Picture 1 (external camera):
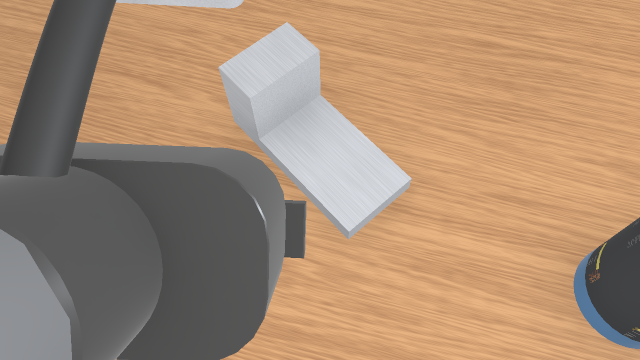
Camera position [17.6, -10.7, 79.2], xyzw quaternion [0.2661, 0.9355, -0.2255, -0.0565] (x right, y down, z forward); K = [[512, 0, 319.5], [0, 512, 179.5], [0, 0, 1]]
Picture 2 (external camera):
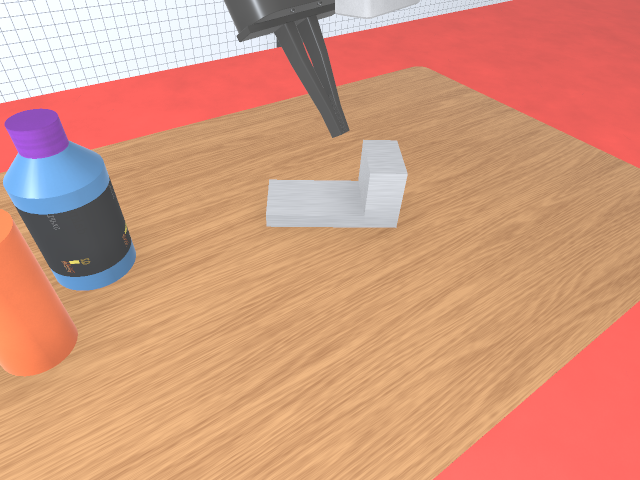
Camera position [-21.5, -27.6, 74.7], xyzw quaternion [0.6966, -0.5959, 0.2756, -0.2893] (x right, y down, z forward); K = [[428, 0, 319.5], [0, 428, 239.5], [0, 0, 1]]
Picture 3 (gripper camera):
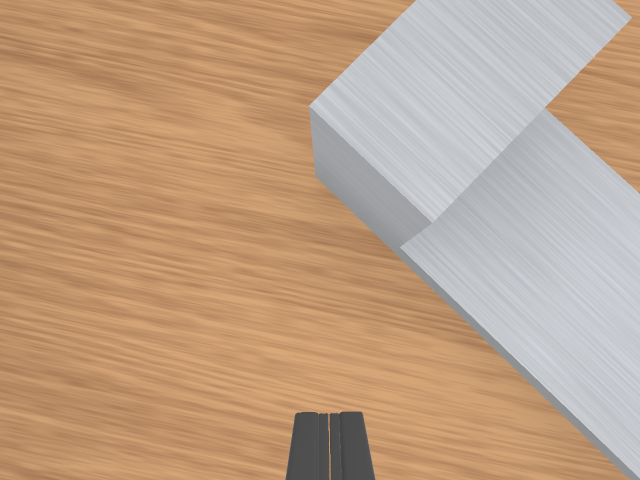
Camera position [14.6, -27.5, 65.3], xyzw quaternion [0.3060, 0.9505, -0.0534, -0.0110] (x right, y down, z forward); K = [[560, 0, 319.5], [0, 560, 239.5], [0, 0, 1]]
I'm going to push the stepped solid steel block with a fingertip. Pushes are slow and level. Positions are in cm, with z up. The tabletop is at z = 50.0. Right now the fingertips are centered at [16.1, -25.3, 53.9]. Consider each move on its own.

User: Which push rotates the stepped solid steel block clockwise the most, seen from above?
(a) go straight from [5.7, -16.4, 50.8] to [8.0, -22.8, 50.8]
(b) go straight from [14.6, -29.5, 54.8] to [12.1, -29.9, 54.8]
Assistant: (b)

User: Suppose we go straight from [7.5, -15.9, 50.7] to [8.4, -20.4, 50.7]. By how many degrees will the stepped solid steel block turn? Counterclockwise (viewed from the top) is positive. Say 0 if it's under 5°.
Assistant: 0

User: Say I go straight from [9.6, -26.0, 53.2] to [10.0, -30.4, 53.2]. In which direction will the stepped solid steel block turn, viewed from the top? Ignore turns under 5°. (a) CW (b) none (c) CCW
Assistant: b

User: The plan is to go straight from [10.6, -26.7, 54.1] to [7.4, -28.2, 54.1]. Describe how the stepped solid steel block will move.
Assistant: It slides along with almost no turn.

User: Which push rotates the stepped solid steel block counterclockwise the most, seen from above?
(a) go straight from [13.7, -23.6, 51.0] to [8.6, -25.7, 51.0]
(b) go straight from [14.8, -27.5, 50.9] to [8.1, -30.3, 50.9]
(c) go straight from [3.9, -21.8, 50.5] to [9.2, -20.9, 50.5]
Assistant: (a)

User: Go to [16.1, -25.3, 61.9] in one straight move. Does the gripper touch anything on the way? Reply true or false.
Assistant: false
